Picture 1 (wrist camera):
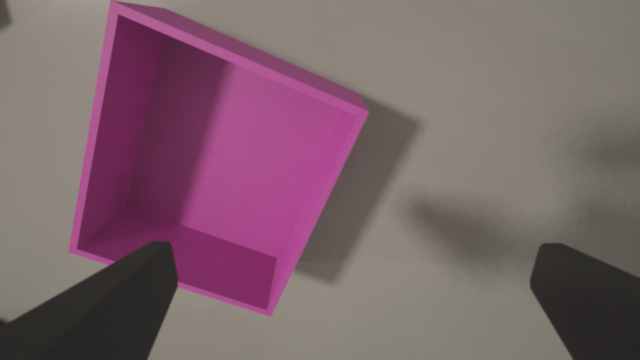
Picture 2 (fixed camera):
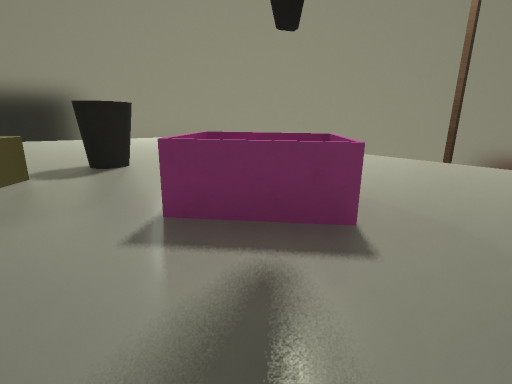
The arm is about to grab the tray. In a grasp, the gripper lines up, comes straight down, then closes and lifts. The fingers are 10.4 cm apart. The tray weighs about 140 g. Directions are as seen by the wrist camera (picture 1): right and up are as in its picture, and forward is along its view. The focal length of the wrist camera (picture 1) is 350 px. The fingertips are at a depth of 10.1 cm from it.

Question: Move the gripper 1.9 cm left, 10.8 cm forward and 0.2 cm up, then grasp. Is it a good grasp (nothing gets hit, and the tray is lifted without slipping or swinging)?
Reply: Yes.

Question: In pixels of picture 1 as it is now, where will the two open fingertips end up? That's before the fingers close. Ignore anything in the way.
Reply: (217, 216) and (391, 217)

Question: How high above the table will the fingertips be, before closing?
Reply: 3.4 cm

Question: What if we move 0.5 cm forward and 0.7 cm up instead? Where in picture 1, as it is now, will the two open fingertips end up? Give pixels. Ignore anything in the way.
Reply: (181, 234) and (523, 236)

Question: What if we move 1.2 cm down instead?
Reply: (175, 304) and (534, 306)
